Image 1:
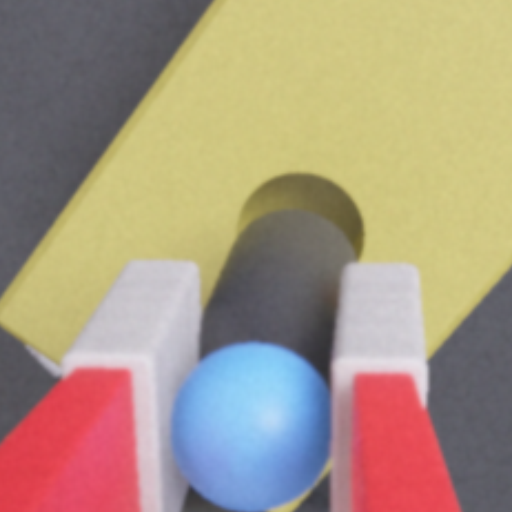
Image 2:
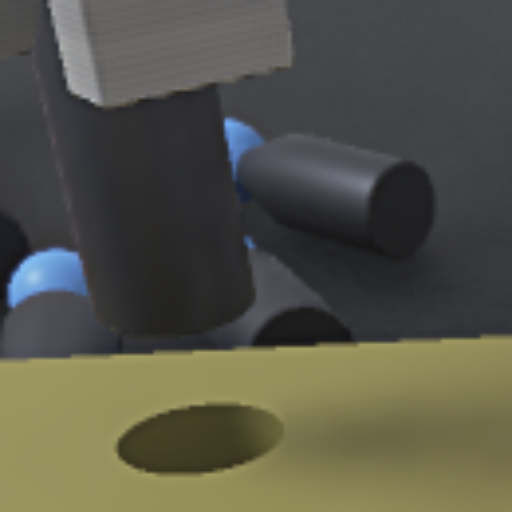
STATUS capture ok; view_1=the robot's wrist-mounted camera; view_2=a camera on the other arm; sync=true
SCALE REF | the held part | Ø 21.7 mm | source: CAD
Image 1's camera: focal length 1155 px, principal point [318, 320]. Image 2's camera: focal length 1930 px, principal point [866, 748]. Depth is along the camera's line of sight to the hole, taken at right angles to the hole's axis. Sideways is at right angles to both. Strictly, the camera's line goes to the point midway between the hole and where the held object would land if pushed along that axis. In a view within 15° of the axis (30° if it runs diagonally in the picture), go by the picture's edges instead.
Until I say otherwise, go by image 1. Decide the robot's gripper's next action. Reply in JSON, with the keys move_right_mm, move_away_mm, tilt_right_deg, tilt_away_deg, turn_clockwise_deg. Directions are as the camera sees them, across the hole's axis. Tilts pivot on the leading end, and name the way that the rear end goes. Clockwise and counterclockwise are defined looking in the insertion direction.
{"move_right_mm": -0.1, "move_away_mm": -0.4, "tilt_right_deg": 0, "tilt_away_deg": 0, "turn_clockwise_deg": 0}
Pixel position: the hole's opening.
[300, 235]
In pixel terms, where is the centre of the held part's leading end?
[292, 272]
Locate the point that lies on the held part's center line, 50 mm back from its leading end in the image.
[260, 399]
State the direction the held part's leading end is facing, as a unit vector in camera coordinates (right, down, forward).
[0.06, -0.35, 0.94]
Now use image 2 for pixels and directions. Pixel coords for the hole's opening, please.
[200, 438]
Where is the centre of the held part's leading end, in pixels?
[176, 307]
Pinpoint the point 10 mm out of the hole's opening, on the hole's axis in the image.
[187, 373]
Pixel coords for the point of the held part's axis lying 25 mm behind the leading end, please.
[137, 125]
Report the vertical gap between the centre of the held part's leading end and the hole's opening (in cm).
1.98 cm
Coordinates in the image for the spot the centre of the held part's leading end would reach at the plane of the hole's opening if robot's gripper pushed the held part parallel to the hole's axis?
[203, 437]
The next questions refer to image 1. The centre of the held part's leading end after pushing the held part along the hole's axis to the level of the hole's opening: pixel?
[300, 237]
